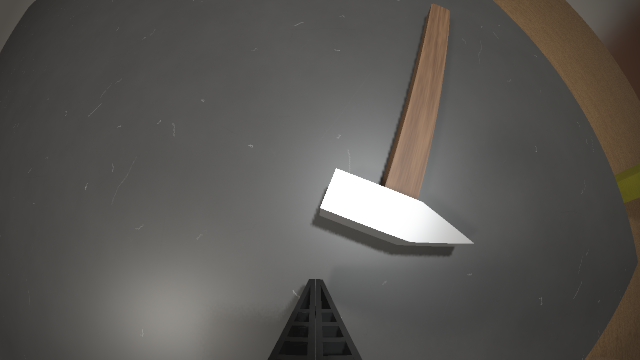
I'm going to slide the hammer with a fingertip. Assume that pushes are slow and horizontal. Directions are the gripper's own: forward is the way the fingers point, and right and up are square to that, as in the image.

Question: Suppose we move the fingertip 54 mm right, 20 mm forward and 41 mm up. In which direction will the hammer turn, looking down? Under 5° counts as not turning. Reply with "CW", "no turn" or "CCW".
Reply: CCW

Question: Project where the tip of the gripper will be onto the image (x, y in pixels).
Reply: [414, 206]
